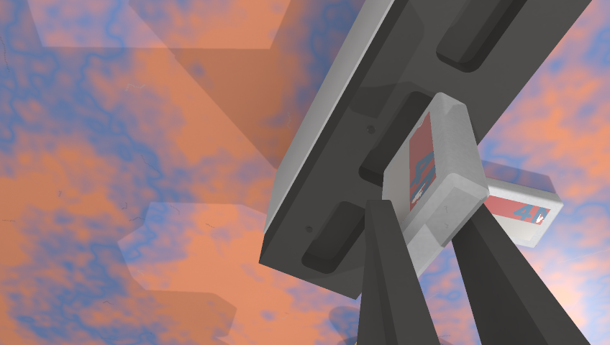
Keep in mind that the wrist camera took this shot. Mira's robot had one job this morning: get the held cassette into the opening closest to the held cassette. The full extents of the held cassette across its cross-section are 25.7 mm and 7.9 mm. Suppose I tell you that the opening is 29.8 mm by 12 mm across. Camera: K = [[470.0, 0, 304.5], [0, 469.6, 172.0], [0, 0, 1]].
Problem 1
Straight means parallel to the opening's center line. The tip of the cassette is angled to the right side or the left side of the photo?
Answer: It is angled to the right side.

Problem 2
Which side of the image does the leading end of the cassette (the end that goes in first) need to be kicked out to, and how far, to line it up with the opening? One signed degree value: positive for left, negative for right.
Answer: 6°

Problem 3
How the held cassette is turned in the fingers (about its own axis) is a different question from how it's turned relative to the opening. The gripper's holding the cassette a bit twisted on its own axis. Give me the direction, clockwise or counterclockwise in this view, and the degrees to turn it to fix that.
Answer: Counterclockwise, 24°

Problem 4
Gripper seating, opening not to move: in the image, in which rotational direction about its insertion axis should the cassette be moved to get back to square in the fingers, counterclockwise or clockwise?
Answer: Counterclockwise

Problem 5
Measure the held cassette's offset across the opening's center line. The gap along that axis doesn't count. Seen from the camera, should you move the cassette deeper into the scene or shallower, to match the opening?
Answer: Deeper

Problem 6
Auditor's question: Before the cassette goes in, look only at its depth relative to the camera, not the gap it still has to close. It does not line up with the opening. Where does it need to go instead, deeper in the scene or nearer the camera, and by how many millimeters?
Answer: Deeper in the scene, 4.9 mm

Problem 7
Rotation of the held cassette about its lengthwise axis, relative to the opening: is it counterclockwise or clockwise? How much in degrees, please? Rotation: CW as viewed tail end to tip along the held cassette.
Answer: Counterclockwise, 1°

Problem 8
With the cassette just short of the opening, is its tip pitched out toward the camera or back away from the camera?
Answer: Back away from the camera

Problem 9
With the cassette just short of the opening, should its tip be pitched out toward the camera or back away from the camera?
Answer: Out toward the camera

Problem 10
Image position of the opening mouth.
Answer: (400, 143)

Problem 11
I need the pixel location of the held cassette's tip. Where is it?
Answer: (422, 139)

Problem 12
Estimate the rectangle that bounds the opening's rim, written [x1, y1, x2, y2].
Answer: [358, 91, 446, 188]

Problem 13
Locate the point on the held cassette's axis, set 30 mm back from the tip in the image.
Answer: (427, 210)

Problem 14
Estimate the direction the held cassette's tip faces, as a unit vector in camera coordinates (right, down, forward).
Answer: [0.18, -0.51, 0.84]

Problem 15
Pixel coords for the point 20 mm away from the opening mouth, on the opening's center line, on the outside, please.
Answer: (409, 185)

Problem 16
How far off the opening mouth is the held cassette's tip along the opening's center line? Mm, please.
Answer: 9.3 mm

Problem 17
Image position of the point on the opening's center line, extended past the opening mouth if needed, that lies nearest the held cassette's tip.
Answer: (404, 161)

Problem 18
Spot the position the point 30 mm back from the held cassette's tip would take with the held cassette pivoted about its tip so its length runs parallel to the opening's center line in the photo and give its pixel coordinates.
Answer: (445, 215)

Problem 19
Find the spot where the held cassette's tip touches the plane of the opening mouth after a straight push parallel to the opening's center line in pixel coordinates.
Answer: (417, 121)
